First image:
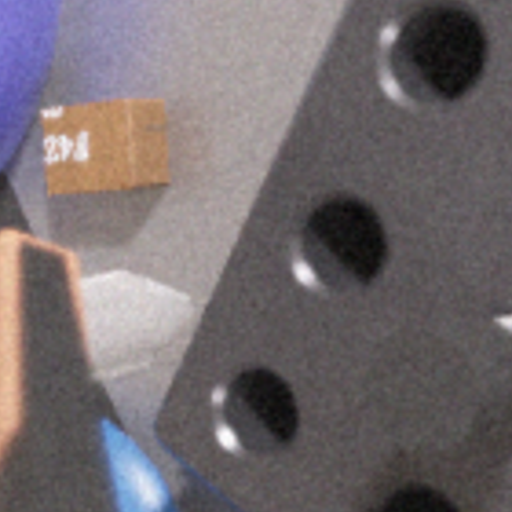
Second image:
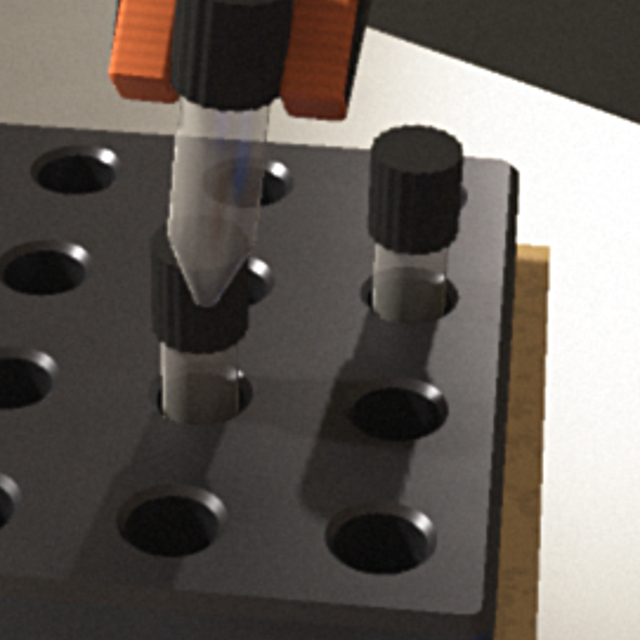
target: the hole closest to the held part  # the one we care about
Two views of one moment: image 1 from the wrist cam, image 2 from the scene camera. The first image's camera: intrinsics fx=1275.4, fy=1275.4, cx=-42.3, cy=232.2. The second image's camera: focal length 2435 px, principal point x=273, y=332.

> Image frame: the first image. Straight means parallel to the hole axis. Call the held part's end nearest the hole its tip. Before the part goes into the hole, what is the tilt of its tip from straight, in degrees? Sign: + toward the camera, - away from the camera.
+3.3°

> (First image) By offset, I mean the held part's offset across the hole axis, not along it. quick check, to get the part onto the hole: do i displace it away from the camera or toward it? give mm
toward the camera, 1 mm

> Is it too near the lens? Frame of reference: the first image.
No

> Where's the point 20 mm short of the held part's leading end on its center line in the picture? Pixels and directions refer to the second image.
x=219, y=159

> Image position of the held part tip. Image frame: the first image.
x=182, y=306

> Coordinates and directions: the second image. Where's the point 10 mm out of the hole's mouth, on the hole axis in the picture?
x=171, y=458

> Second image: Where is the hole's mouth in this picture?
x=172, y=519

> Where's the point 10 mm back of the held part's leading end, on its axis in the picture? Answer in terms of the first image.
x=122, y=321

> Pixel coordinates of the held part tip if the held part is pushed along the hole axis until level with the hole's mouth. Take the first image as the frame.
x=338, y=282

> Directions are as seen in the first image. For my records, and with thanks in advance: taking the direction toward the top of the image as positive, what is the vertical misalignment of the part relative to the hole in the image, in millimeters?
-5 mm

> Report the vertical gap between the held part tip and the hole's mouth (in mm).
33

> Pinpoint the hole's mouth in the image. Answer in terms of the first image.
x=337, y=245

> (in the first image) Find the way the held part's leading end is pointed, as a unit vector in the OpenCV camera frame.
[0.75, -0.12, 0.65]

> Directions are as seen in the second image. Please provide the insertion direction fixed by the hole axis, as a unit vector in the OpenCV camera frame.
[-0.01, 0.81, 0.59]

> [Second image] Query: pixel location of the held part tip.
x=205, y=300

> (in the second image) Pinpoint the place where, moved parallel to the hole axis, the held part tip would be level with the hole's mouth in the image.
x=206, y=511

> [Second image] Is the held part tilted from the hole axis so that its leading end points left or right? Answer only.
Left
